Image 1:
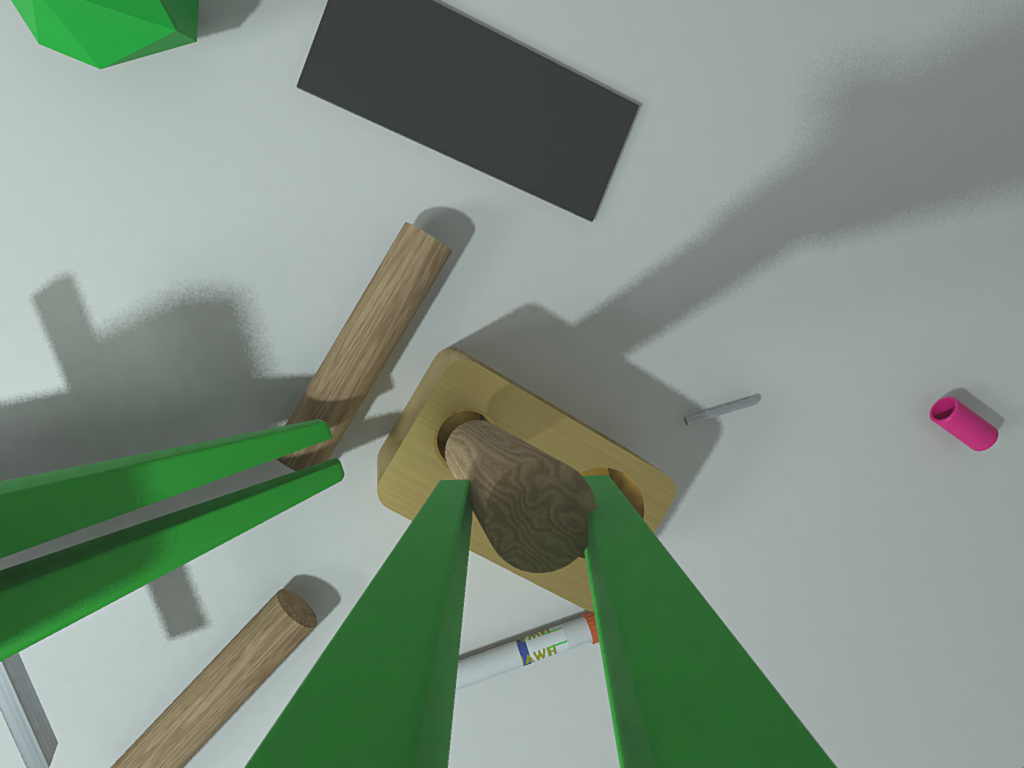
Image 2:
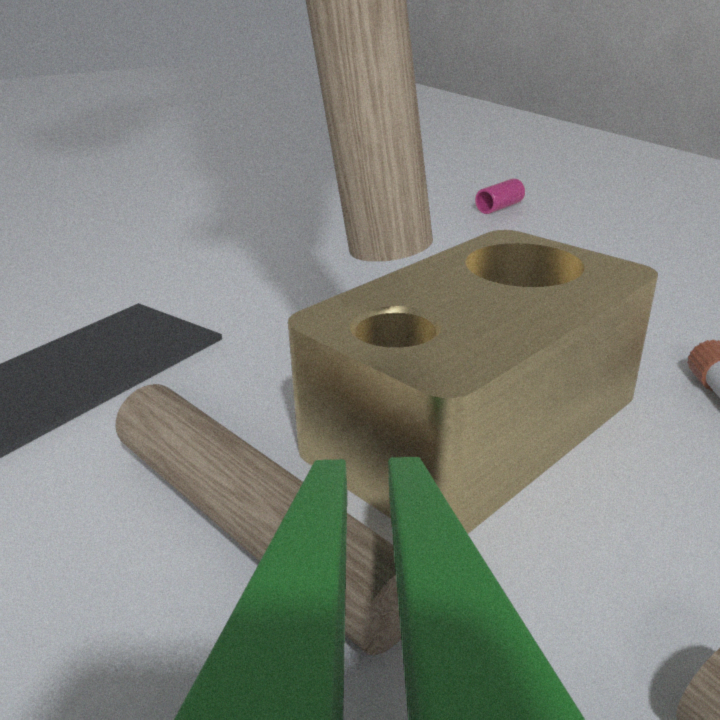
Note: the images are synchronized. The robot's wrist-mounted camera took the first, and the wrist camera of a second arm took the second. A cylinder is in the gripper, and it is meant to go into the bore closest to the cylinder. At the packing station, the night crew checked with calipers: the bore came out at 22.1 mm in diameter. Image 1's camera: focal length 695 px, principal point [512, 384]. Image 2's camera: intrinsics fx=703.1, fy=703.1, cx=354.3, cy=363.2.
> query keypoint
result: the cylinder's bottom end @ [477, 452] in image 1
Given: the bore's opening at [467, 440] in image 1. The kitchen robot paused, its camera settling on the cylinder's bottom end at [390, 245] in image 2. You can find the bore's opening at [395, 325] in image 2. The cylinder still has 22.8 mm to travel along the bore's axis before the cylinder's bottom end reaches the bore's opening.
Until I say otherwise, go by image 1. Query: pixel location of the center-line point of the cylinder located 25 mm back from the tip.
[486, 461]
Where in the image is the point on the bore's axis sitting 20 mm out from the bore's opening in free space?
[474, 454]
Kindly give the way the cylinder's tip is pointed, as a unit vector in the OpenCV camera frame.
[-0.17, -0.02, 0.99]
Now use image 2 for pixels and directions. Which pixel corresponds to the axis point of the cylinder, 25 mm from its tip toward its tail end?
[376, 147]
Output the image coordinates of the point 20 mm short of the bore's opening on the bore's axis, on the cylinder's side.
[395, 256]
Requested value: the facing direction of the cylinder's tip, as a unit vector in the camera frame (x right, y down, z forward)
[0.16, 0.86, 0.48]
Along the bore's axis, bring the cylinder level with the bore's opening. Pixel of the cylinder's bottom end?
[390, 324]
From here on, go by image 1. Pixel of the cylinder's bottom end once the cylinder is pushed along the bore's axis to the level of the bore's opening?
[468, 437]
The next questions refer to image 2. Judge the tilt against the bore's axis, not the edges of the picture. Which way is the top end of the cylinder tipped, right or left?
It's tipped left.
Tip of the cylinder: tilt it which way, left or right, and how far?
7.6° to the left
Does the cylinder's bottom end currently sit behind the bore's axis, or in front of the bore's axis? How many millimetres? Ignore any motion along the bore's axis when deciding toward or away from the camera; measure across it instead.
0.9 mm behind
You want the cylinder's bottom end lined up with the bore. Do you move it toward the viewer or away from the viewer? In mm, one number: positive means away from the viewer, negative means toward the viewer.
-0.9
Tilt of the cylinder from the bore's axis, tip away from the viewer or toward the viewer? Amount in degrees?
0.3 degrees toward
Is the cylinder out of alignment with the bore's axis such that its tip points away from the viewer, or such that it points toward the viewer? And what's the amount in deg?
0.3 degrees toward
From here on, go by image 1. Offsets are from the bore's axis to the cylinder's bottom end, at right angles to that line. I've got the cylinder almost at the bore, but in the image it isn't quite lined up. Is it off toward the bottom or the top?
top
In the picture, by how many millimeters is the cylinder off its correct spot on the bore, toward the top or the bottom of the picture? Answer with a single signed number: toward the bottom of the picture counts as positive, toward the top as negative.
-1.4 mm
